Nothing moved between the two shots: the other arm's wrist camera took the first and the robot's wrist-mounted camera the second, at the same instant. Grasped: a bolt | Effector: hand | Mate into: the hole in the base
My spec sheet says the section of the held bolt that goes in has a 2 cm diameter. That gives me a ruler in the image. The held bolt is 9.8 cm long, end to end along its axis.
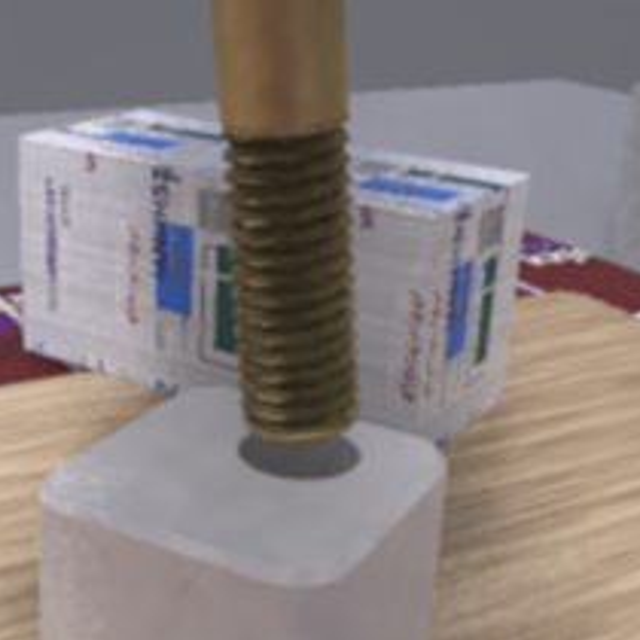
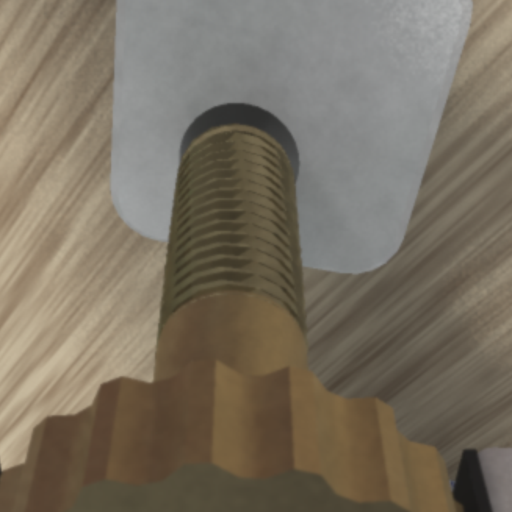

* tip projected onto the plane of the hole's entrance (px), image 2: (239, 162)
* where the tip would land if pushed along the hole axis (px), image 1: (298, 452)
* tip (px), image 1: (300, 418)
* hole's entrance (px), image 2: (239, 163)
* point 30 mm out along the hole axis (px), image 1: (309, 280)
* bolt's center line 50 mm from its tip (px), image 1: (284, 118)
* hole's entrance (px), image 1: (299, 451)
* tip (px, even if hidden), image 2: (235, 181)
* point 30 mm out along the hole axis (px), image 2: (219, 264)
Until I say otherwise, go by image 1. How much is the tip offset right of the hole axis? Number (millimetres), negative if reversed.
0.0
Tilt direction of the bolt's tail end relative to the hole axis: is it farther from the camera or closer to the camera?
closer
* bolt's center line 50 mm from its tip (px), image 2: (231, 357)
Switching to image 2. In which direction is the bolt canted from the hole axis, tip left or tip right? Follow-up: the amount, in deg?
left, 4°
